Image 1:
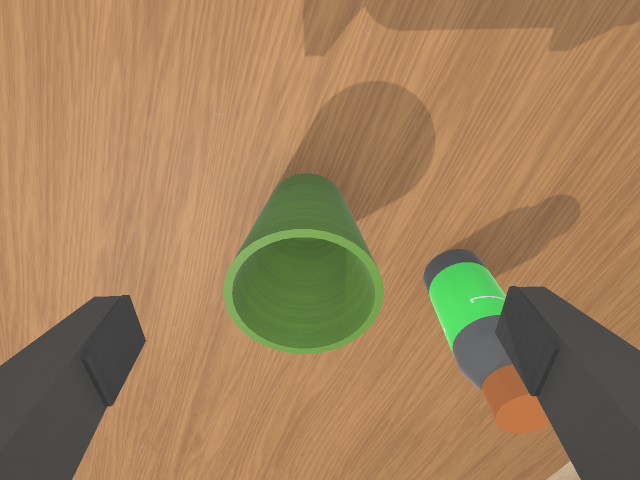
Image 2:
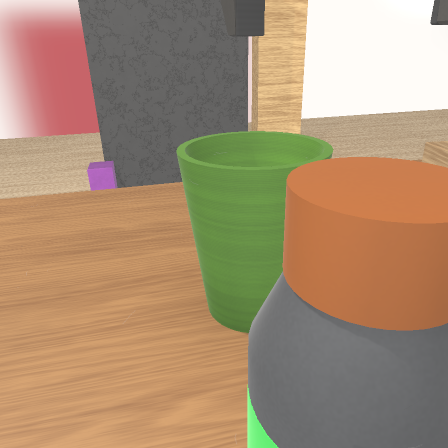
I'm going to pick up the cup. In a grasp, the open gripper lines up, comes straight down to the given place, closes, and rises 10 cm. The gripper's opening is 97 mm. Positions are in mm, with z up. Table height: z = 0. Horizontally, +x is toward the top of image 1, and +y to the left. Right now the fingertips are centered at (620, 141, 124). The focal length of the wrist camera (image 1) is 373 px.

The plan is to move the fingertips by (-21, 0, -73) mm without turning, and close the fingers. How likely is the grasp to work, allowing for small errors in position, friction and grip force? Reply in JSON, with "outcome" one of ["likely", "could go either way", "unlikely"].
{"outcome": "likely"}

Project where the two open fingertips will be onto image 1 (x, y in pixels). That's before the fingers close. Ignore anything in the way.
(212, 242) and (420, 237)

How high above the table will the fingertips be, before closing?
51 mm
